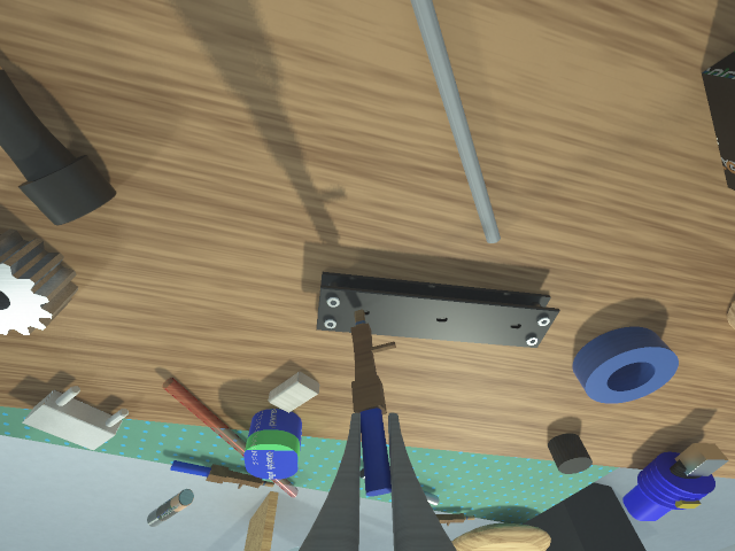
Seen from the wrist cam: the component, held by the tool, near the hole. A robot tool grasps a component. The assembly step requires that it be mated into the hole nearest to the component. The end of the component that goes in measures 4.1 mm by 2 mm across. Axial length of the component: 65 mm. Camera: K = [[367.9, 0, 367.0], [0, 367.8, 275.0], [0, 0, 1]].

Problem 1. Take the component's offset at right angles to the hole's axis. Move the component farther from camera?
Yes

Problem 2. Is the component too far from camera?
No

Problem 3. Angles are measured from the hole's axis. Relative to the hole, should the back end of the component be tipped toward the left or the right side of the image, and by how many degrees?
Toward the left side, 3.2 degrees

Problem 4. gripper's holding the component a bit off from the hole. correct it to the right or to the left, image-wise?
to the right

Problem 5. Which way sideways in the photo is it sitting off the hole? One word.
left

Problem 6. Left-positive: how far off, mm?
1.8 mm

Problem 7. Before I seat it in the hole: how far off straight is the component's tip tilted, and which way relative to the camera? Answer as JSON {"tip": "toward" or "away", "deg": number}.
{"tip": "toward", "deg": 6.1}
